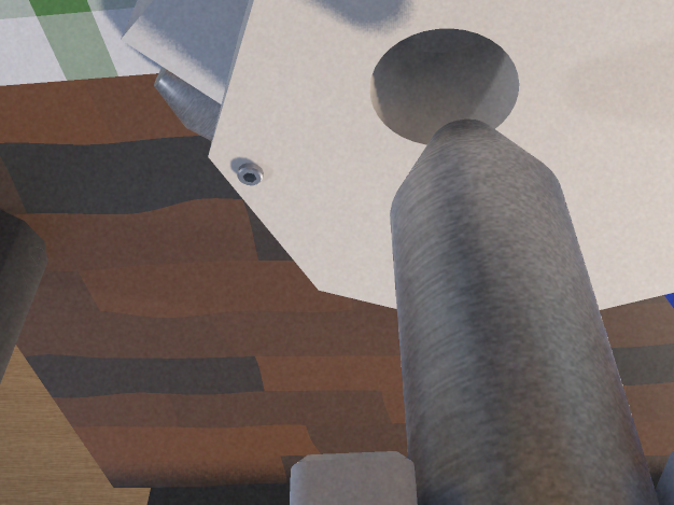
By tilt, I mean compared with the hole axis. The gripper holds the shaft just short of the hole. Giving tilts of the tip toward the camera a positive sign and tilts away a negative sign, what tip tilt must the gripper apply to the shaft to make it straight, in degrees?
+2°

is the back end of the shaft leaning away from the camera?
no

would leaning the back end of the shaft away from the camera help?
yes

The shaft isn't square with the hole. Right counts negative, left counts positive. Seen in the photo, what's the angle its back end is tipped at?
-4°

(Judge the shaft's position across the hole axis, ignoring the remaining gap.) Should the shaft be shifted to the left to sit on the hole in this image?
Yes

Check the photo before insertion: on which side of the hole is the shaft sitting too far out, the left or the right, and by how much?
The right, 3 mm
